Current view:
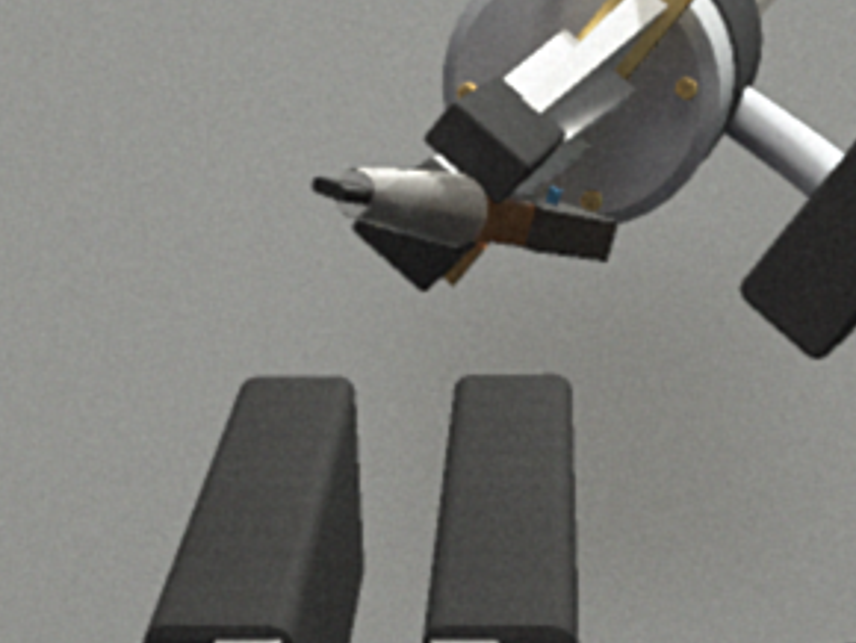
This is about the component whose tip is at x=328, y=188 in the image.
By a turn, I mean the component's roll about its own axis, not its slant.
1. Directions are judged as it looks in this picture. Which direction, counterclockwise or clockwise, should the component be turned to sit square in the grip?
clockwise
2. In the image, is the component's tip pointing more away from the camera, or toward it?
toward
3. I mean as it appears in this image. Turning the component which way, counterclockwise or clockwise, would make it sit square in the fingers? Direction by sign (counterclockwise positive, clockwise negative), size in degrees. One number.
-26
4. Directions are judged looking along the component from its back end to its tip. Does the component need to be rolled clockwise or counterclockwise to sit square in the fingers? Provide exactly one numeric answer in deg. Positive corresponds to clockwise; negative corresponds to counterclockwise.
-26
